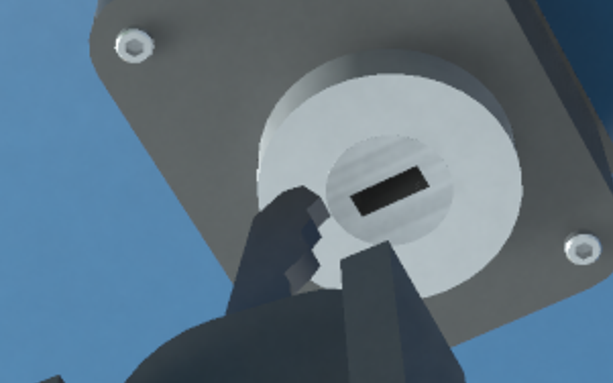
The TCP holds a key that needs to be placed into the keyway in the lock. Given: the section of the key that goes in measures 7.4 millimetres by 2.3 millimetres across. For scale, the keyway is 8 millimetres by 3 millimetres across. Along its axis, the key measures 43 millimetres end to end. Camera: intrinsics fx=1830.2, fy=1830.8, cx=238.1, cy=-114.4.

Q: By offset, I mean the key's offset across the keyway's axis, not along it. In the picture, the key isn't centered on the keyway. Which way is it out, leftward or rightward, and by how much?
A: Leftward, 9.2 mm
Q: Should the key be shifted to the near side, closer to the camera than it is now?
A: No
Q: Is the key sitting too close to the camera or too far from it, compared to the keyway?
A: Too close
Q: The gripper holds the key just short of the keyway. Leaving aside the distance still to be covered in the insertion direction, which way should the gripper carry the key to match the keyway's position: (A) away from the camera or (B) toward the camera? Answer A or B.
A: A
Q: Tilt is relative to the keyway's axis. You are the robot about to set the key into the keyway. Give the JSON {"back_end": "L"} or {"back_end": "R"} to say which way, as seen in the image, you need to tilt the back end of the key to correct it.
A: {"back_end": "R"}
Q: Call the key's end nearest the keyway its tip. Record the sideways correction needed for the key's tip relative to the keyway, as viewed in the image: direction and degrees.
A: Left, 9°
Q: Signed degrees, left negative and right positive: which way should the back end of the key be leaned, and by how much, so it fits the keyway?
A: +9°
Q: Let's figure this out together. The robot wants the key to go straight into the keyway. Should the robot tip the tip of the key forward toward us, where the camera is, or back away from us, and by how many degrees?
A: Back away from us, 4 degrees.
